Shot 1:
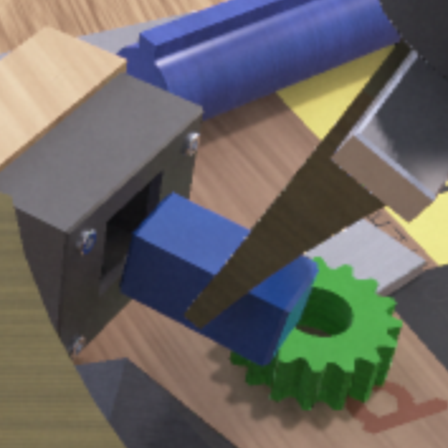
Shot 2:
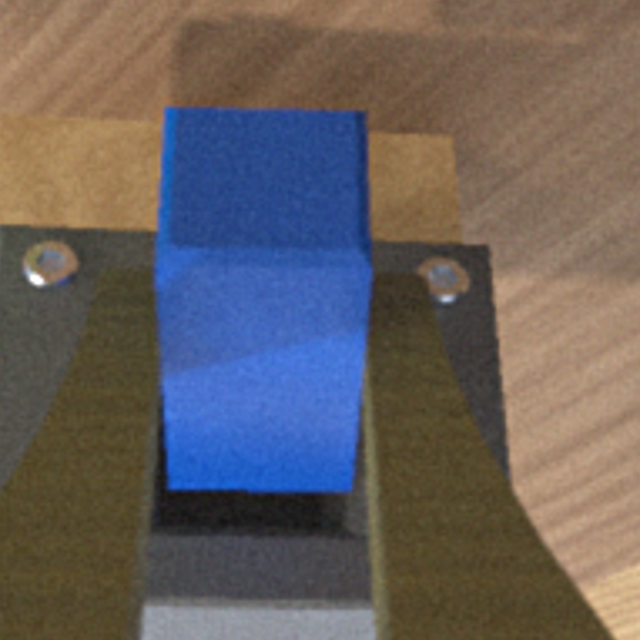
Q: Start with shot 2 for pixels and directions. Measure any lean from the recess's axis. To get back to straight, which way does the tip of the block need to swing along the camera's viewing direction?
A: Away from the camera

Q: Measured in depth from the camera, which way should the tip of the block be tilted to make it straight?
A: Away from the camera

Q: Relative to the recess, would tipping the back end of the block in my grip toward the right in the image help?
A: Yes
